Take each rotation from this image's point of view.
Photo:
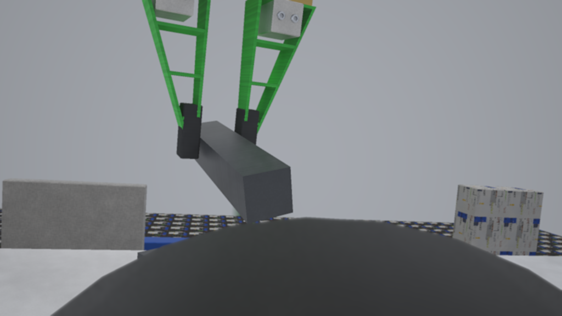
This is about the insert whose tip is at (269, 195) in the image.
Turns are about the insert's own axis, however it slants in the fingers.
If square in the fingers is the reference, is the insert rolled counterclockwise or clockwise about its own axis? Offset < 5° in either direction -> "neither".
counterclockwise
